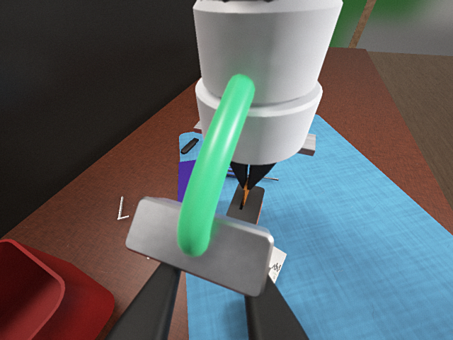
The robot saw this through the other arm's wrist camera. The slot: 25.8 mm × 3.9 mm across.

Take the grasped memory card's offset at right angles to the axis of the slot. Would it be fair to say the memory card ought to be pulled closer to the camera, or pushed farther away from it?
pulled
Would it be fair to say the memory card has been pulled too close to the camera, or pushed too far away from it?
pushed
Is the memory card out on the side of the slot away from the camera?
Yes
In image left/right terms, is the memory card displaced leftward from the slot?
No
